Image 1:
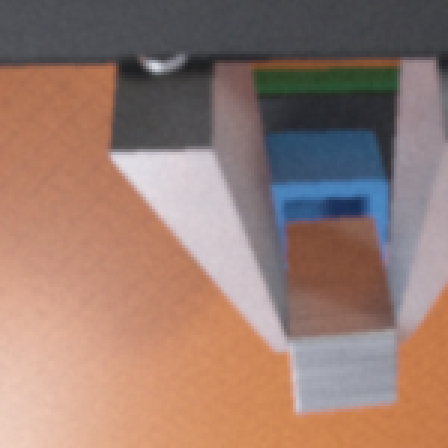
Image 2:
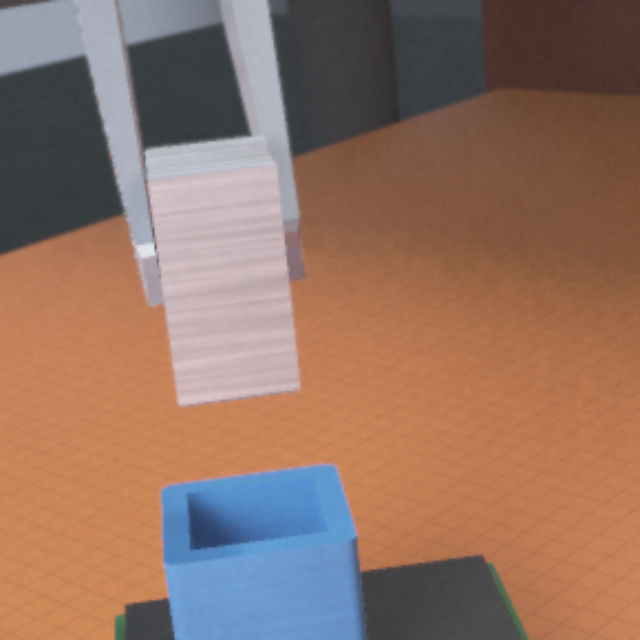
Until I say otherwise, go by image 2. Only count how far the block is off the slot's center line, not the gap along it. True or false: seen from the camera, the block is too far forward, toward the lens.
False

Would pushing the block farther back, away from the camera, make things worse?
Yes

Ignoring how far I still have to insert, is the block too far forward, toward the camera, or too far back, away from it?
It's too far back.
